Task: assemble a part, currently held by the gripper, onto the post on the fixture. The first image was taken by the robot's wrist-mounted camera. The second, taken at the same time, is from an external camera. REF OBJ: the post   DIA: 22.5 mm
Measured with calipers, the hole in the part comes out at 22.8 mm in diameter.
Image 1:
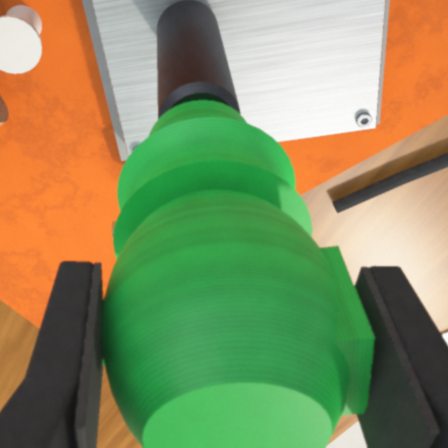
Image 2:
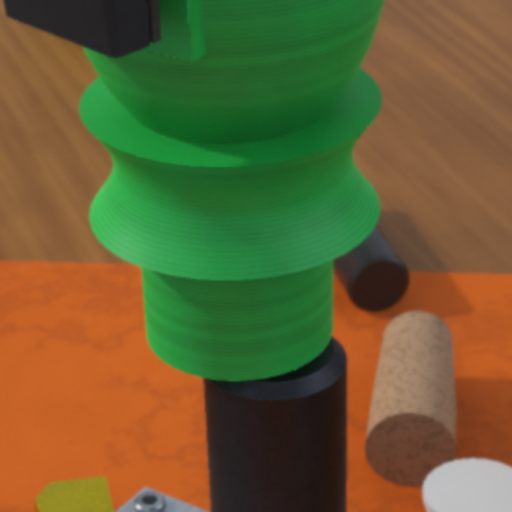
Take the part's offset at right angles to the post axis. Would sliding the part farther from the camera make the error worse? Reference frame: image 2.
Yes
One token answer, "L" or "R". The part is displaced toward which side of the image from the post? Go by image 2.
L
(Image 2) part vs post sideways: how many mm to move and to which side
5.3 mm, right
